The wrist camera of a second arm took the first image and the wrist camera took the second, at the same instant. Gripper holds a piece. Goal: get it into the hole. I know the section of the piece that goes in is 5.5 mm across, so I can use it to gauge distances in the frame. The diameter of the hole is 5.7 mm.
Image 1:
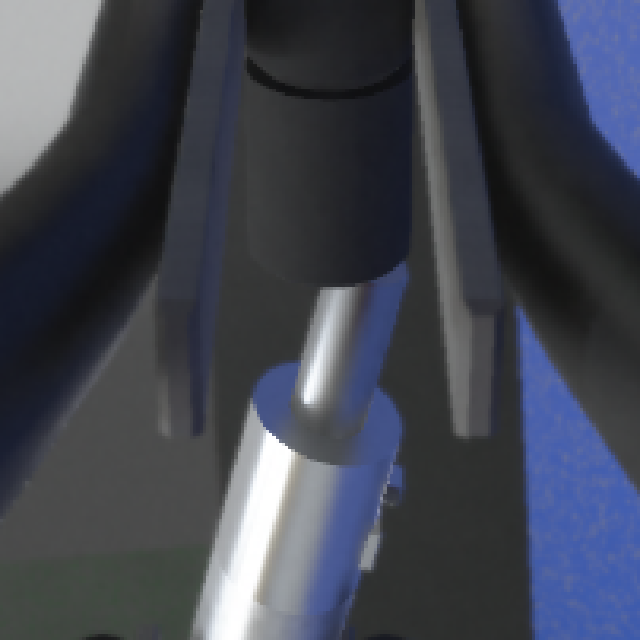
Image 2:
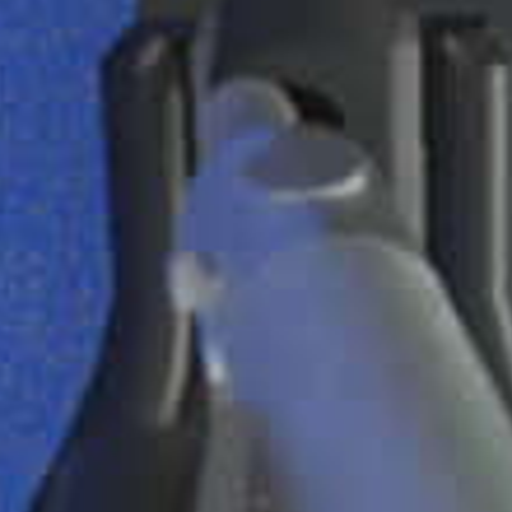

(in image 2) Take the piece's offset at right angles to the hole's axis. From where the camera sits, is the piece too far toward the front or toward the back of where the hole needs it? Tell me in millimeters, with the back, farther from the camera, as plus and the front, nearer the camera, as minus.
-1 mm
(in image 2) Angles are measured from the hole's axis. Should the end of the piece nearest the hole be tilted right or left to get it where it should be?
right
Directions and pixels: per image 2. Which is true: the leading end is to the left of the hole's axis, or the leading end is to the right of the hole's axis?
left
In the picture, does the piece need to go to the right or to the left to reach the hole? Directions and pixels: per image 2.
It needs to go to the right.
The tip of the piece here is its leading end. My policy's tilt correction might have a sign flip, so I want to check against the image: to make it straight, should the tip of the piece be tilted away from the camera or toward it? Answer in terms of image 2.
The tip should be tilted toward the camera.
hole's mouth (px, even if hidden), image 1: (329, 245)
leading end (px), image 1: (369, 261)
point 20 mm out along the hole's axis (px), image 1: (329, 499)
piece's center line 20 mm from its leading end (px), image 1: (302, 501)
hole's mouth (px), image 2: (294, 130)
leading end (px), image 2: (242, 122)
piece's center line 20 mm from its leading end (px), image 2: (315, 293)
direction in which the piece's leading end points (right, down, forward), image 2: [-0.25, -0.45, 0.86]
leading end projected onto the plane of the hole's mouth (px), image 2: (245, 106)
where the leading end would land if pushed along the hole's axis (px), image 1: (370, 233)
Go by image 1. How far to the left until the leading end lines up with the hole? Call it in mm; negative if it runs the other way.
3
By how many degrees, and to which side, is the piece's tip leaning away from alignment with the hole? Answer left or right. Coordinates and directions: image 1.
13.6 degrees, right
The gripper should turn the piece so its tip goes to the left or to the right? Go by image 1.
So the tip goes to the left.
